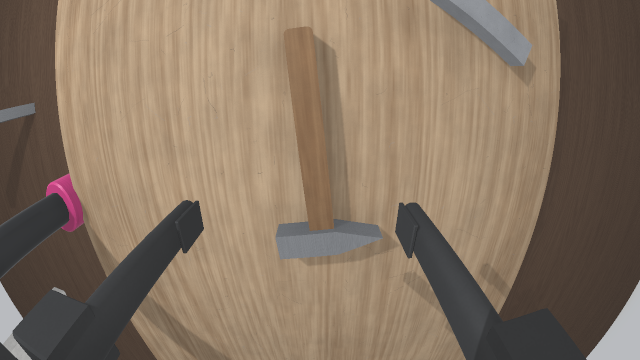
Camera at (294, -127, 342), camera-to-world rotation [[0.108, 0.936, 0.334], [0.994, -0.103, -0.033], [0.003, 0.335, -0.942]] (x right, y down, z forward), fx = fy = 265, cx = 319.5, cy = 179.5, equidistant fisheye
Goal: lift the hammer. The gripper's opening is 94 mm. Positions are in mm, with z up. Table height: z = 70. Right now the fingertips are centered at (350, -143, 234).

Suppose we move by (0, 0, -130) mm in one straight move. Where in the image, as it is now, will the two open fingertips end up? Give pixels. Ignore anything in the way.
(257, 151) and (358, 152)

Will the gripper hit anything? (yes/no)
no

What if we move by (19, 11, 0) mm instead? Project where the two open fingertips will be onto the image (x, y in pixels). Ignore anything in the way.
(230, 247) and (415, 247)

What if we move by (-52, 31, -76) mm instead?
(272, 92) and (406, 95)

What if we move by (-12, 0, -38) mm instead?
(221, 169) and (379, 169)

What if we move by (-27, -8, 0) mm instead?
(172, 163) and (378, 163)
